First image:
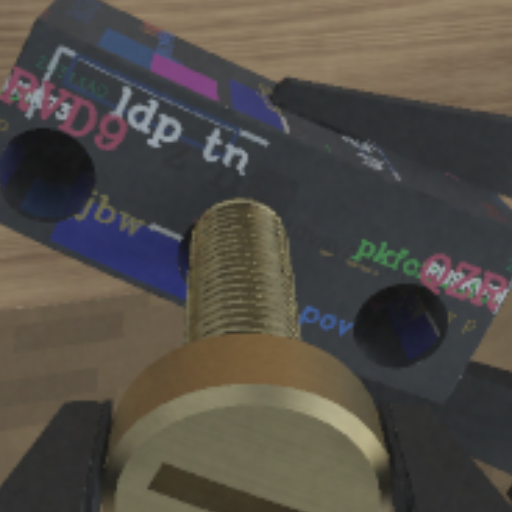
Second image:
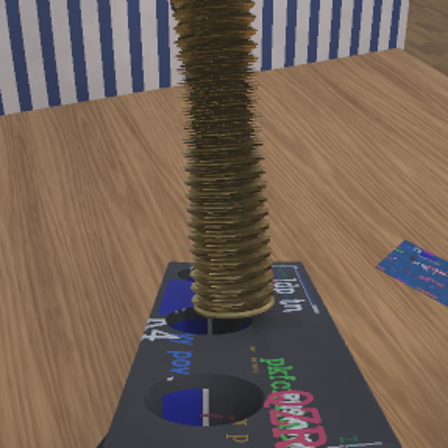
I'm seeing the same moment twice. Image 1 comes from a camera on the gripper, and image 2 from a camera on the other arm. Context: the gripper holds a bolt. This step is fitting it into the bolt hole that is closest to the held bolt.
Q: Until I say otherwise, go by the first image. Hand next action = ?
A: Tilt the bolt's tail end 3° closer to the camera, pivoting on its tip. Move the bolt 2.9 mm left and 5.1 mm farther from the camera. Then slide it straight in.
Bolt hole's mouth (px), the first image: (227, 257)
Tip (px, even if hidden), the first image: (239, 239)
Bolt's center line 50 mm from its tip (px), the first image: (243, 356)
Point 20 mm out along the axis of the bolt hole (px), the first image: (229, 293)
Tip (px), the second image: (233, 306)
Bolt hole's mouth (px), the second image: (209, 319)
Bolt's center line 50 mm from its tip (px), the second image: (219, 97)
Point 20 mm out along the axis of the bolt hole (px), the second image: (208, 239)
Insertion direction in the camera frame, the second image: [0.00, 1.00, -0.07]
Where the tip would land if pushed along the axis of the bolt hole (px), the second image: (233, 319)
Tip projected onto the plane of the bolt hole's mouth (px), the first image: (238, 234)
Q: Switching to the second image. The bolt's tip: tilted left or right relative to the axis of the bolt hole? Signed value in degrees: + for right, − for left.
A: 4
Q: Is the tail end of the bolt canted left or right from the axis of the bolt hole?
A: Left
